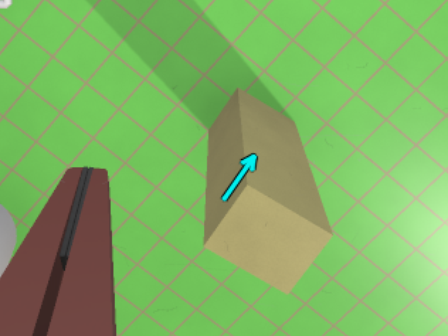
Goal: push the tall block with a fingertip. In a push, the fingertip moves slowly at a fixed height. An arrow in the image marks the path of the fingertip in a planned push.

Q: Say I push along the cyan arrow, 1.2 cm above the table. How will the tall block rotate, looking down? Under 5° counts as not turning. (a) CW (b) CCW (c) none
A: b
